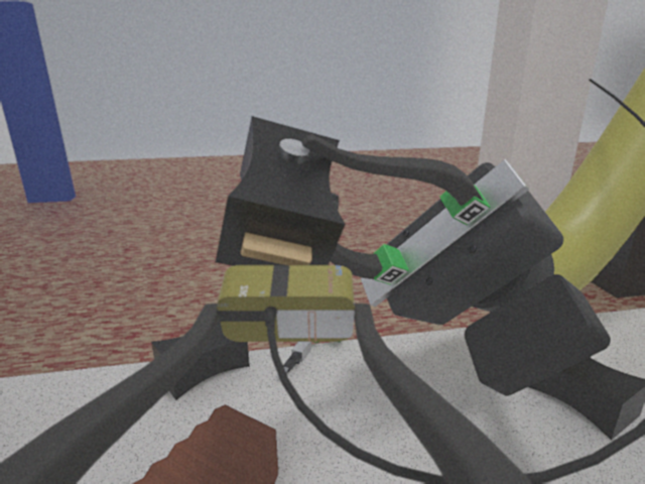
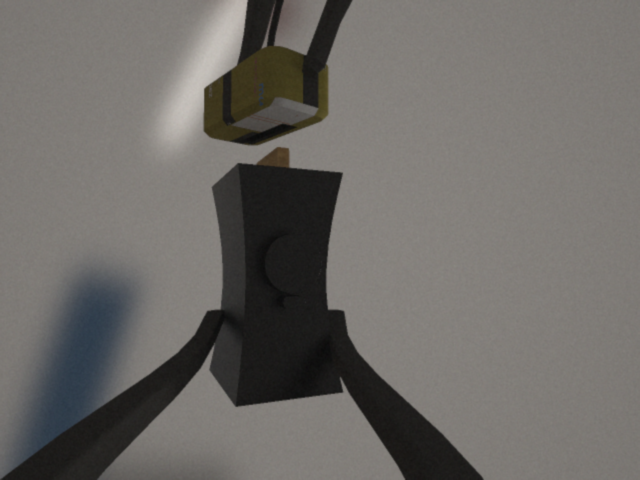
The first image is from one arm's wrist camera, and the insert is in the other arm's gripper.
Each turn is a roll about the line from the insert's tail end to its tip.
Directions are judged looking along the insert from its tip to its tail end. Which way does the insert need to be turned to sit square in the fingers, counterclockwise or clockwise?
clockwise

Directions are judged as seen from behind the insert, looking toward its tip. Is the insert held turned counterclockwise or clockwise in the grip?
clockwise
